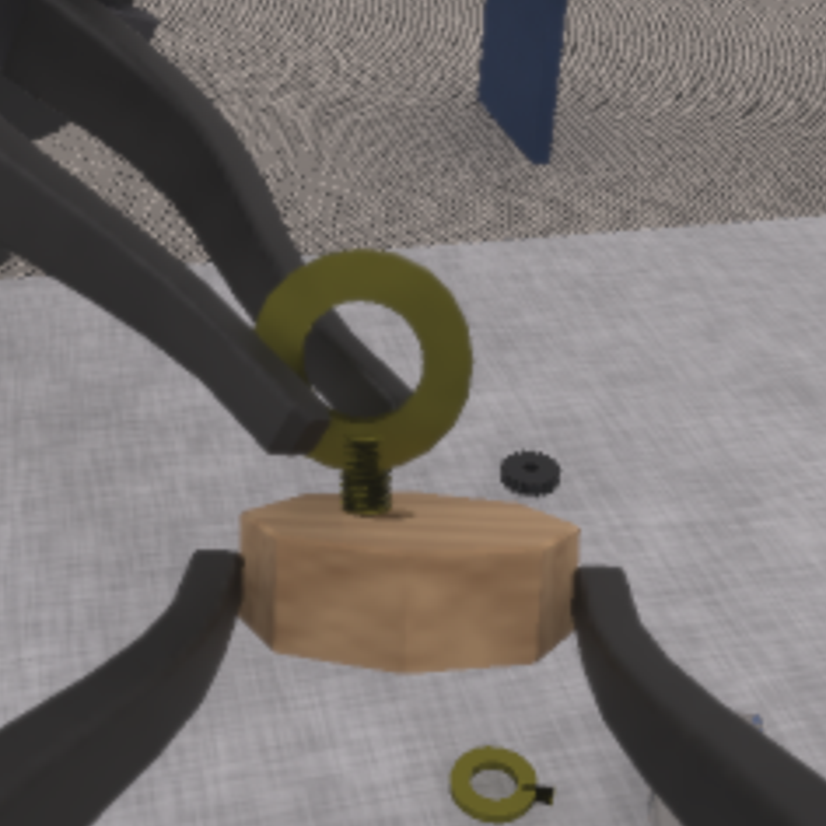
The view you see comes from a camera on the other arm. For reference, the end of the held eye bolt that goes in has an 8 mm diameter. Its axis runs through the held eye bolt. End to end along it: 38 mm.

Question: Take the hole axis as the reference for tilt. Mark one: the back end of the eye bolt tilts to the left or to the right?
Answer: left
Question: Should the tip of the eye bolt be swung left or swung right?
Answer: It should be swung left.
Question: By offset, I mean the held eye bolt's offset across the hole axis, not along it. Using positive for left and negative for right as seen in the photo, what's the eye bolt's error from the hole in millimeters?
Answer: +2 mm
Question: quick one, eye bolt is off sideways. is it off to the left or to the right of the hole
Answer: to the left
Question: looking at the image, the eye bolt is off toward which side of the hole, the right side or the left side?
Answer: the left side
